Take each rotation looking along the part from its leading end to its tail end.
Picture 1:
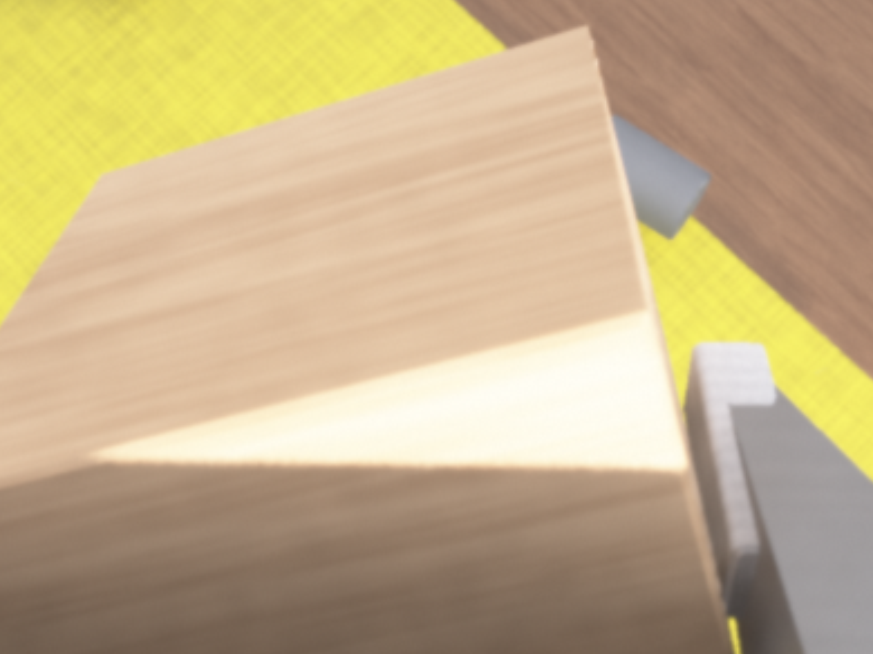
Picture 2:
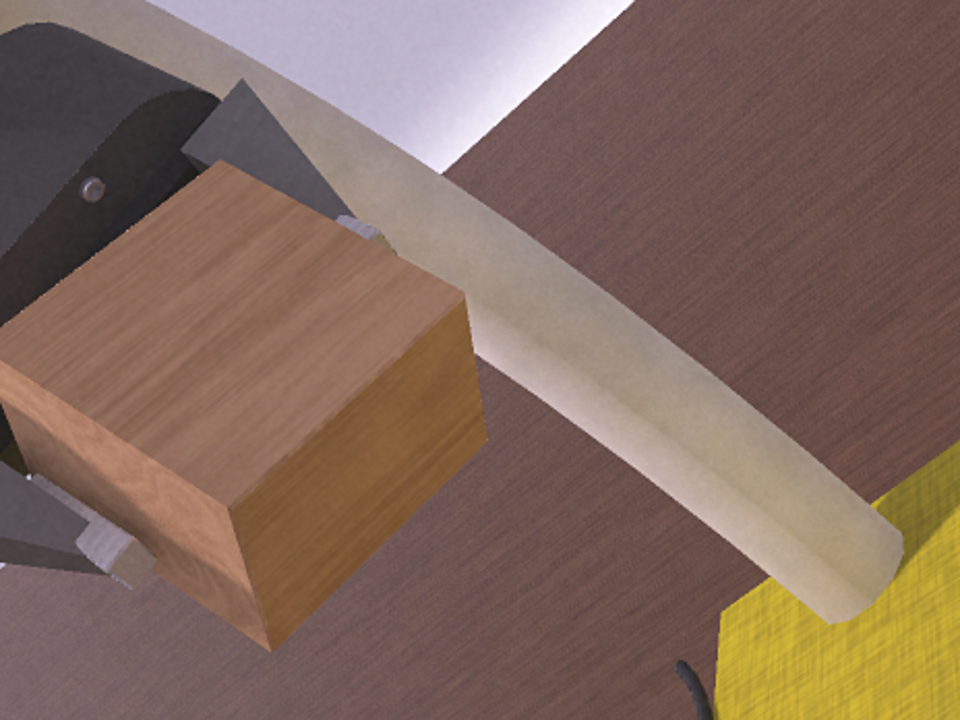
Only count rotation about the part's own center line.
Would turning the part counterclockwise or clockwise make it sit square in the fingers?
Counterclockwise
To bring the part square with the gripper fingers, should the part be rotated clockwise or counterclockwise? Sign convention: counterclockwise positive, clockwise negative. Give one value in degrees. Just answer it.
17.3
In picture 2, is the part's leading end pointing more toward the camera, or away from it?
Toward
